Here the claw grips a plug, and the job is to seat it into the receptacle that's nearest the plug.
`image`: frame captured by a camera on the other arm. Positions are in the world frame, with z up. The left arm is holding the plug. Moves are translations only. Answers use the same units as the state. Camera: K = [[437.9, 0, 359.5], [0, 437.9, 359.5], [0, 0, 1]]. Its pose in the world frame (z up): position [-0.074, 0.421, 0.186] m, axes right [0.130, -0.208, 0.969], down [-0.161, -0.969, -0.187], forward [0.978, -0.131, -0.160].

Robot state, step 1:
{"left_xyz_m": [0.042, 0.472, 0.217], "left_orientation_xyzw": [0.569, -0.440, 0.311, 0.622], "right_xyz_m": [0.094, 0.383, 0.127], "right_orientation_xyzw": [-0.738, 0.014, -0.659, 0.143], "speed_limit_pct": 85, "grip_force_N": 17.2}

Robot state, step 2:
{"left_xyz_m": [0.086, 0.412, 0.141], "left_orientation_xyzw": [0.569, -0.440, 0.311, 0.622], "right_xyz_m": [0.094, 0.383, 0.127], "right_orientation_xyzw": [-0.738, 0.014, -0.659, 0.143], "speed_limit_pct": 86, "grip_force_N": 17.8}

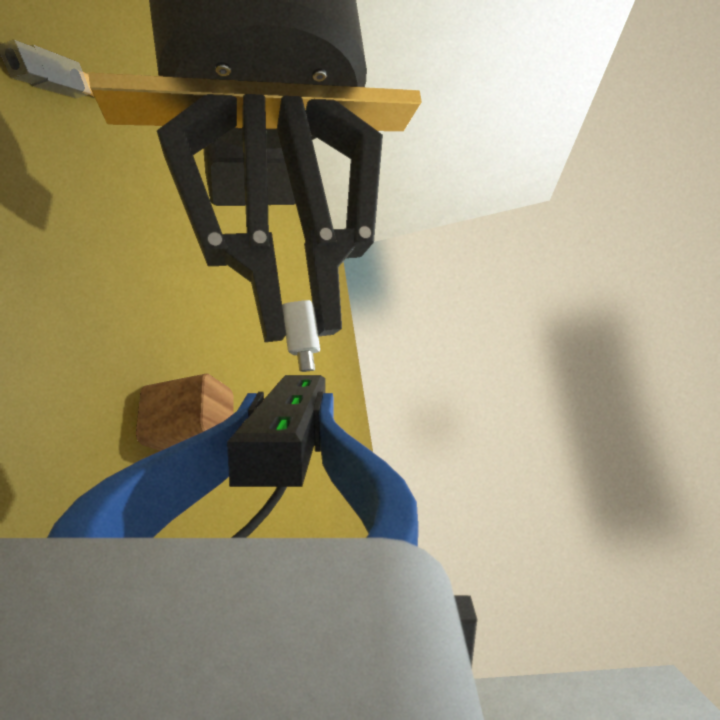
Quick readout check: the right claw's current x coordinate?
0.094
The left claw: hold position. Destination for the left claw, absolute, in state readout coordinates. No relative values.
[0.086, 0.412, 0.141]
